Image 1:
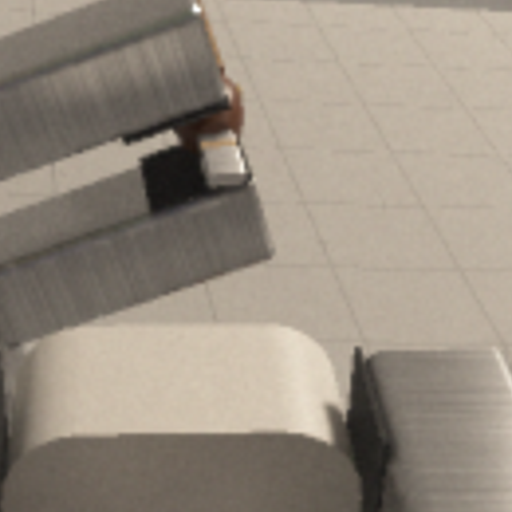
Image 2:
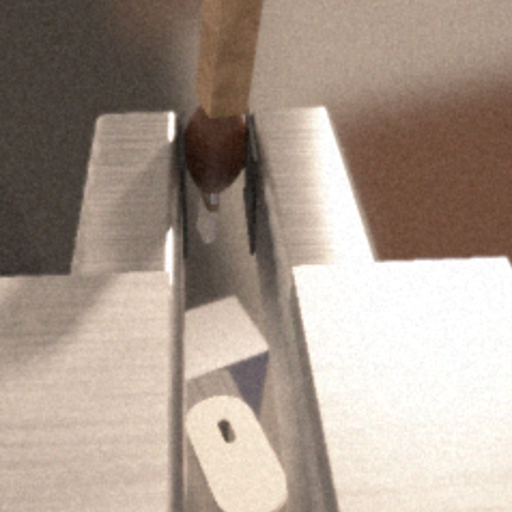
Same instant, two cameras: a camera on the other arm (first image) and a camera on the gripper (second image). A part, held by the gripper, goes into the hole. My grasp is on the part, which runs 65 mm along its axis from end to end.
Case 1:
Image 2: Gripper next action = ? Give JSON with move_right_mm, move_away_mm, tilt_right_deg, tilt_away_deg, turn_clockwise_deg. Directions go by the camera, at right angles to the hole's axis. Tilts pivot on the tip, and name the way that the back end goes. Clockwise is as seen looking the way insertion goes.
{"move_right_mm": 2.5, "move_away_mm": -2.5, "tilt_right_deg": -7, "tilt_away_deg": 3, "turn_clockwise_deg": -2}
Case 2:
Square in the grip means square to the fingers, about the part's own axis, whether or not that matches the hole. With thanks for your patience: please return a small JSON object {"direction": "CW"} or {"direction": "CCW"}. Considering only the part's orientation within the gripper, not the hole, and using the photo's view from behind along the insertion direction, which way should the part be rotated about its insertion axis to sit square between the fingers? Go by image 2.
{"direction": "CW"}
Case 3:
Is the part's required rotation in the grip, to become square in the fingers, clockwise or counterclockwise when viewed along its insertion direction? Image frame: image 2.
Clockwise
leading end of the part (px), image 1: (226, 179)
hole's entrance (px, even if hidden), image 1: (231, 386)
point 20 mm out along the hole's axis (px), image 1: (218, 288)
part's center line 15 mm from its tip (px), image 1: (210, 125)
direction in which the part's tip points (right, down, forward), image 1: [0.11, 0.67, -0.73]
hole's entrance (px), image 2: (226, 430)
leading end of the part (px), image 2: (205, 234)
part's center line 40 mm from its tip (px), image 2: (229, 25)
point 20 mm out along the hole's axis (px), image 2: (224, 368)
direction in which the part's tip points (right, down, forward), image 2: [-0.10, 0.80, 0.59]
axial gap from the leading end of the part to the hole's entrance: 52.8 mm
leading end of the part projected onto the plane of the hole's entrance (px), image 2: (214, 421)
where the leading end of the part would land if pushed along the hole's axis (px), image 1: (262, 399)
